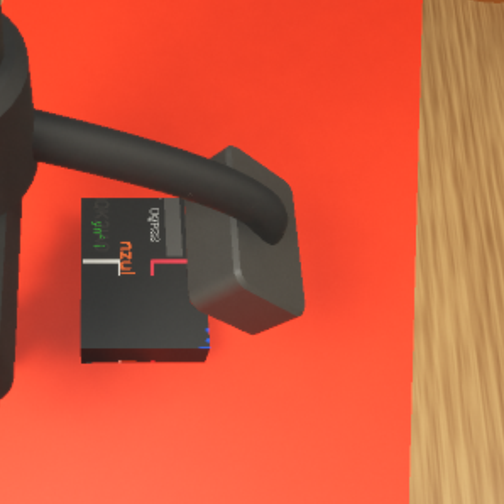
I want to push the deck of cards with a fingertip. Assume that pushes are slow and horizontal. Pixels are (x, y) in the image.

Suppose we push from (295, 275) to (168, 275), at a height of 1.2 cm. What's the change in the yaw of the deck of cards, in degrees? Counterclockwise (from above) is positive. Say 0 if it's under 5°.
0
